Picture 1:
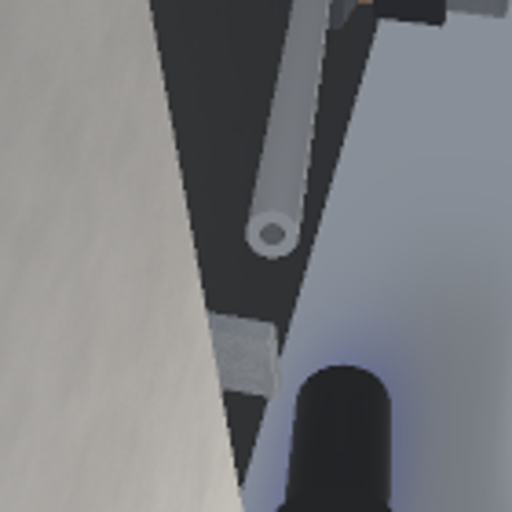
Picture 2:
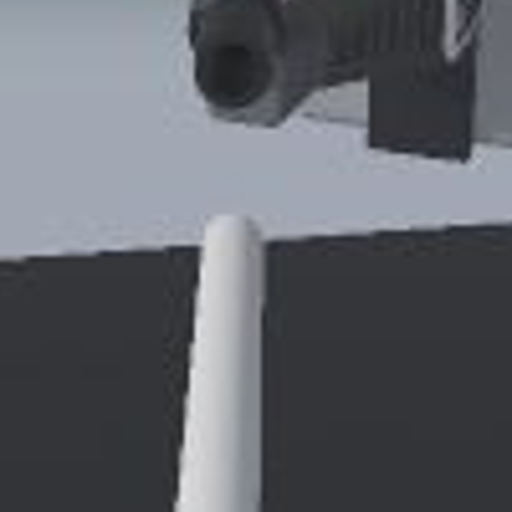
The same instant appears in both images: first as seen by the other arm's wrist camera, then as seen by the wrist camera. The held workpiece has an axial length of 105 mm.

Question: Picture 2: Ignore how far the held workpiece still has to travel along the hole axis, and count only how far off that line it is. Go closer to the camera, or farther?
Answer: Closer.

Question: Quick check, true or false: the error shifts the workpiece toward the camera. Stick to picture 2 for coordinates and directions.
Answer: False
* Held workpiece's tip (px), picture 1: (272, 234)
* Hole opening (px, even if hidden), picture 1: (343, 405)
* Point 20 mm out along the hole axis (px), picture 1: (350, 282)
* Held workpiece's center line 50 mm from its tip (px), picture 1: (303, 53)
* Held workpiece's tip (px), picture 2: (233, 242)
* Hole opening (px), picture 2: (233, 70)
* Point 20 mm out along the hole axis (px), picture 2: (229, 127)
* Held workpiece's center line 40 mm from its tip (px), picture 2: (222, 439)
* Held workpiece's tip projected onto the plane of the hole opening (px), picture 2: (238, 149)
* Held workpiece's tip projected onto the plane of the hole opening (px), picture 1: (245, 393)
